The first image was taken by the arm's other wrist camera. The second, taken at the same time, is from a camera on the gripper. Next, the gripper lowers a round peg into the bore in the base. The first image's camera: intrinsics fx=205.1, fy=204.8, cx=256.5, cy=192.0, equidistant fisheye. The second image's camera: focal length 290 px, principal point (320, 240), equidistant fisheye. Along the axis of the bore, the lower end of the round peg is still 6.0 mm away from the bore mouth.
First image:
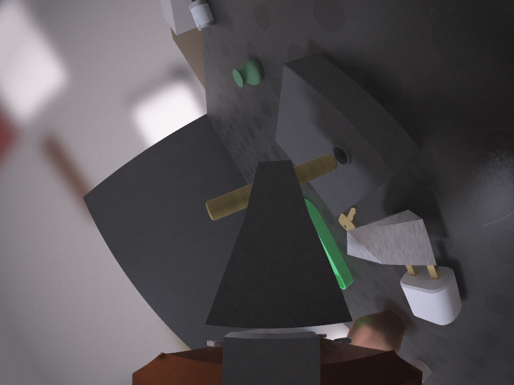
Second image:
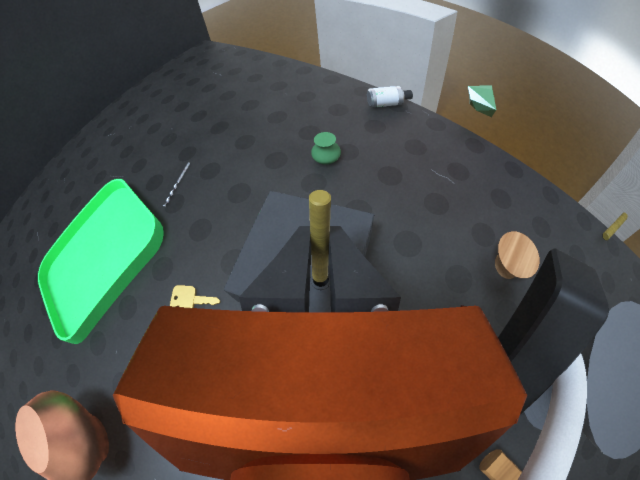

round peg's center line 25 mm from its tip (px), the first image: (291, 178)
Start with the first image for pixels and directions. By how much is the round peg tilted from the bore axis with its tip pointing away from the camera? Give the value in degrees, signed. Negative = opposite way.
-1
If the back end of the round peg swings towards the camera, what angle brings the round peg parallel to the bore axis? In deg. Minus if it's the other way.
1
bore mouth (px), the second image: (320, 279)
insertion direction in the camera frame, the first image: [0.83, -0.52, 0.17]
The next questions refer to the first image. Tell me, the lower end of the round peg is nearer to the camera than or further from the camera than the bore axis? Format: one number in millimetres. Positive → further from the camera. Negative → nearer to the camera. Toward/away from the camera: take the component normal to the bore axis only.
0
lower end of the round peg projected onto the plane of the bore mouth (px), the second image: (320, 279)
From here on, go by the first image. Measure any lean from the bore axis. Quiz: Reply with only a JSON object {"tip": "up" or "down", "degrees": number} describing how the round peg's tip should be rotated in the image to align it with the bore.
{"tip": "up", "degrees": 10}
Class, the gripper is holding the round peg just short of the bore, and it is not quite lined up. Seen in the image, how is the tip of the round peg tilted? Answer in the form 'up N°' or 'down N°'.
down 10°
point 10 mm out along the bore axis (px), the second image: (319, 273)
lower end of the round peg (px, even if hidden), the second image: (319, 276)
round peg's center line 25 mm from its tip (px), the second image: (319, 252)
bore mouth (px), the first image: (340, 156)
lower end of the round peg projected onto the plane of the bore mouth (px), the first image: (340, 156)
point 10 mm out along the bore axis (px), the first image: (327, 164)
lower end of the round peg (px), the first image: (332, 161)
